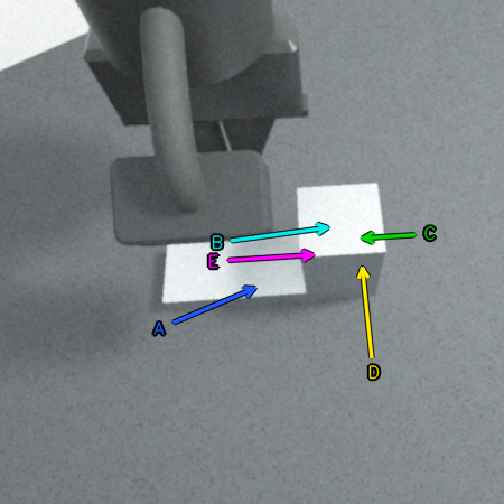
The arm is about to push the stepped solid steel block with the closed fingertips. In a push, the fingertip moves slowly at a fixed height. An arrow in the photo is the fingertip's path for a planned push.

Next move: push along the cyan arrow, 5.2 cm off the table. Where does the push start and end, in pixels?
From (231, 240) to (327, 227)

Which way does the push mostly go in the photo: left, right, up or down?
right

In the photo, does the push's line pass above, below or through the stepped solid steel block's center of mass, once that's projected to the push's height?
Through it

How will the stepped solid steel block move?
It slides along with almost no turn.
